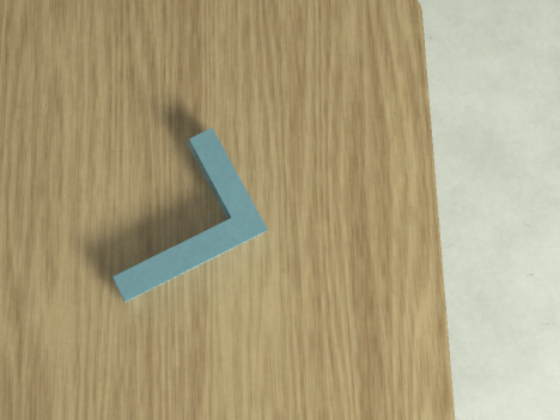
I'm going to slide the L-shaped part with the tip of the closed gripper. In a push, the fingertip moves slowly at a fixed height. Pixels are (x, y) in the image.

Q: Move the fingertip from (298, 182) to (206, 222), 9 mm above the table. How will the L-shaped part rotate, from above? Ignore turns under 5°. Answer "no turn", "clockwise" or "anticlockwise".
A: no turn
